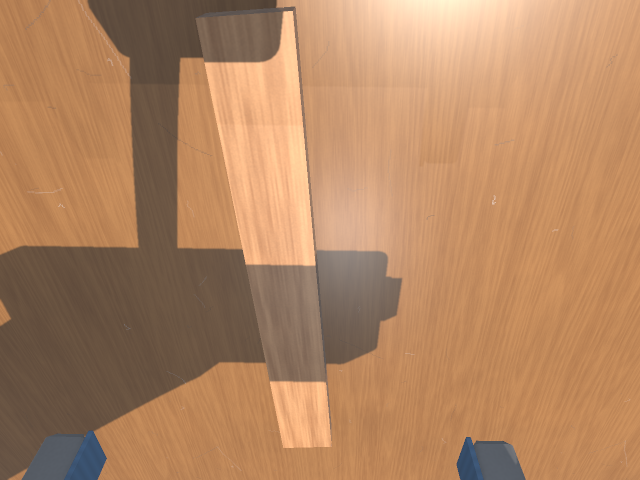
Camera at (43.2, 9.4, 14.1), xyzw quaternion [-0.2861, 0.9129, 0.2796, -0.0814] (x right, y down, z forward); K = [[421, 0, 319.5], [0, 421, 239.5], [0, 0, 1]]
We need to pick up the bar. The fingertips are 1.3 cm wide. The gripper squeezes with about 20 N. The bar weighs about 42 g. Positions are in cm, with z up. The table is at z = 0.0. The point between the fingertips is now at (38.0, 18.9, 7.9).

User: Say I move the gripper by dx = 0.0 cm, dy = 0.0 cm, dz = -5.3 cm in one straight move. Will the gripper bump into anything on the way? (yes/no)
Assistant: no

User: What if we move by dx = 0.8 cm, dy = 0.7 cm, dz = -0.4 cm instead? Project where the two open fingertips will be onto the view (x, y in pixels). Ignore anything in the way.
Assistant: (73, 430) and (418, 436)

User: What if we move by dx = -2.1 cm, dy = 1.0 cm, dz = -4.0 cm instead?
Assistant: (196, 372) and (453, 376)

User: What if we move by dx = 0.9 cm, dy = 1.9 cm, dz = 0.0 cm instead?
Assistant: (47, 464) and (388, 469)

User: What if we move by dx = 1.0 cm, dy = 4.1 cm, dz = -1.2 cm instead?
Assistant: (44, 455) and (336, 460)

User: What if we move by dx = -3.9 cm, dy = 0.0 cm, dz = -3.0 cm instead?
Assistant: (247, 399) and (518, 404)
